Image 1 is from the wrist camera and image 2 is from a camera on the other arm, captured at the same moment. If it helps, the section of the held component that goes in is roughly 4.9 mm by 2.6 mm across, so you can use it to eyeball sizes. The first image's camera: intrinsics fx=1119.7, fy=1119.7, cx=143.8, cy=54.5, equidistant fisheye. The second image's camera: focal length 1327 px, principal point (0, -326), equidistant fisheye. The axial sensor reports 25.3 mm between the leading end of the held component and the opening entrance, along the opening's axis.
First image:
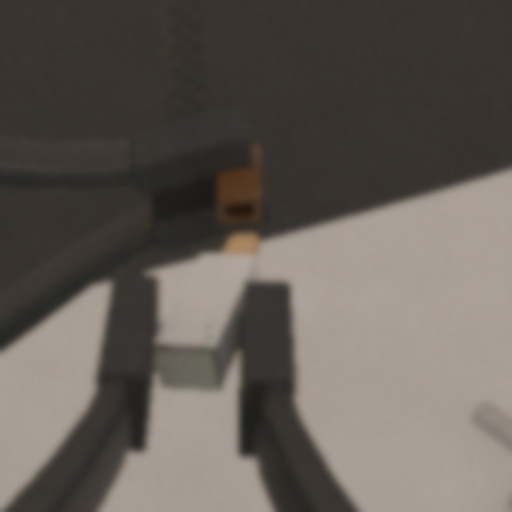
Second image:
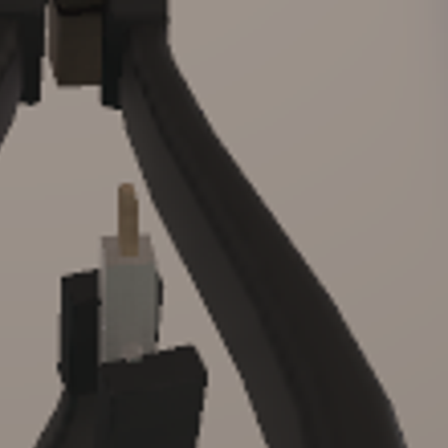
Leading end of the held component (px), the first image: (247, 239)
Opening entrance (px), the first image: (239, 211)
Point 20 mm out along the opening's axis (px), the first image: (239, 266)
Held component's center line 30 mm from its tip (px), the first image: (199, 343)
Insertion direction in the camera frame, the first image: [0.08, -0.39, 0.92]
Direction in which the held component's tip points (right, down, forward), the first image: [0.32, -0.40, 0.86]
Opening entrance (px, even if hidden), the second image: (74, 68)
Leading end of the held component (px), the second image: (128, 188)
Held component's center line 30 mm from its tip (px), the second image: (127, 349)
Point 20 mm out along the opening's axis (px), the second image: (70, 176)
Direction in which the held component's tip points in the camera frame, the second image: [-0.03, -1.00, -0.09]
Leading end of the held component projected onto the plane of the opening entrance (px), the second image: (136, 54)
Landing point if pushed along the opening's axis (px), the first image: (246, 169)
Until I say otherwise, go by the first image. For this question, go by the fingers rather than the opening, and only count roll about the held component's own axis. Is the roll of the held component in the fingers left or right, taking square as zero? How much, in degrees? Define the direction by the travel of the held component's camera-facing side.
Hard to tell from this view: probably between 17 deg left and 16 deg right. A closer look or another angle would help.
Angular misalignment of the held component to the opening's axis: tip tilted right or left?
Right
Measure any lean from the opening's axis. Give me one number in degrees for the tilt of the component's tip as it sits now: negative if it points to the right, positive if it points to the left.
-14°
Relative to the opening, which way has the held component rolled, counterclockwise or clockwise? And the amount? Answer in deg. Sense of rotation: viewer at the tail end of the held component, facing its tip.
Unclear from this view: somewhere between 3 deg clockwise and 30 deg counterclockwise. I'd look again from closer, or from another side.
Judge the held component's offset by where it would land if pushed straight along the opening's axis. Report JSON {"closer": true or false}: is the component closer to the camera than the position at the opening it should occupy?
{"closer": true}
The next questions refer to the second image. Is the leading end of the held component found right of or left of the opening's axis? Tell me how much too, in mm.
Right, 8.6 mm
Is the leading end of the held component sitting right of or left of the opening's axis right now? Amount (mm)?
Right, 8.6 mm
